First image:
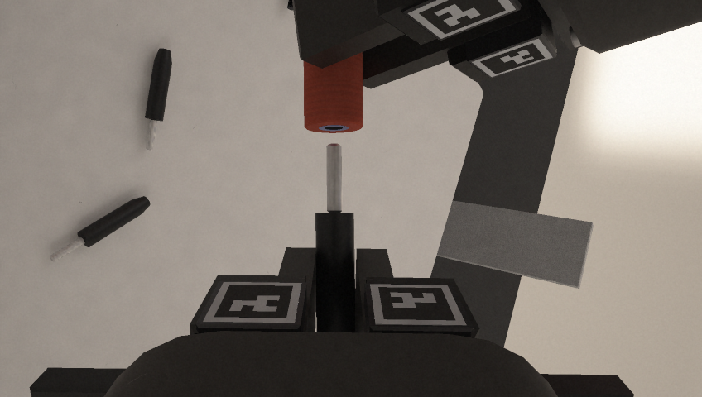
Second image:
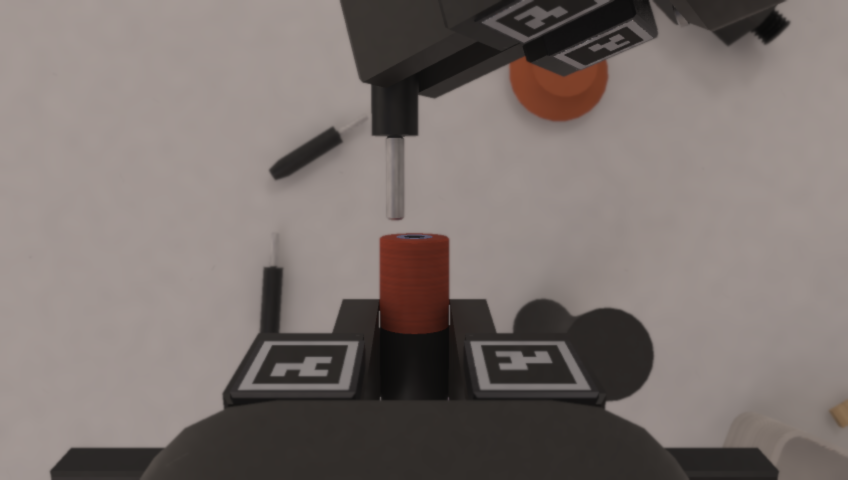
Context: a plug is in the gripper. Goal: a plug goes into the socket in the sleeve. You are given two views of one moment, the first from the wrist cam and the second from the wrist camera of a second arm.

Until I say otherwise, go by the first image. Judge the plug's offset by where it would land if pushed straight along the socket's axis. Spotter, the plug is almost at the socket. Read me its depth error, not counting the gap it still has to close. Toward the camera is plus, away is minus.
-5.1 mm
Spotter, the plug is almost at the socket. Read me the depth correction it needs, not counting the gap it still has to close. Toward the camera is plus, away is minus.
+5.1 mm
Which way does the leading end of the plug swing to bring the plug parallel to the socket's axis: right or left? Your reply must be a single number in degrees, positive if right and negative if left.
0
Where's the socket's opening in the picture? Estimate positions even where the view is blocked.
x=333, y=127
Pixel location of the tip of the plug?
x=333, y=144
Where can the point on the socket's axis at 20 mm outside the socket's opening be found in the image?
x=334, y=207
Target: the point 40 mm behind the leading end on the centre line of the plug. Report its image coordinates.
x=335, y=297
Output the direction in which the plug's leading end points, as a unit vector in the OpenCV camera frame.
[-0.01, -1.00, 0.06]
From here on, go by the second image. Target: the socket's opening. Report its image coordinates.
x=414, y=236
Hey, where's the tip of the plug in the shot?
x=395, y=219
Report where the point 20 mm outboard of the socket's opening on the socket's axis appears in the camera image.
x=414, y=141
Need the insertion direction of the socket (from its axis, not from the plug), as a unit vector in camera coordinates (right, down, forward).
[0.00, 0.99, 0.12]
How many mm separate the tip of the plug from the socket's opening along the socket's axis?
3.4 mm
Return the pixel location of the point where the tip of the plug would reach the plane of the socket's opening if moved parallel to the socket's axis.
x=395, y=235
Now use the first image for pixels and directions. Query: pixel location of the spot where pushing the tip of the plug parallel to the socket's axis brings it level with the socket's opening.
x=333, y=131
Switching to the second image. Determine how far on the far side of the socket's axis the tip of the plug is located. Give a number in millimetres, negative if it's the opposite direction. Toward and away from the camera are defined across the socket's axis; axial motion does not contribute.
3.0
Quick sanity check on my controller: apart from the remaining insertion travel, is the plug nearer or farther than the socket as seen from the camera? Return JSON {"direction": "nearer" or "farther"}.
{"direction": "farther"}
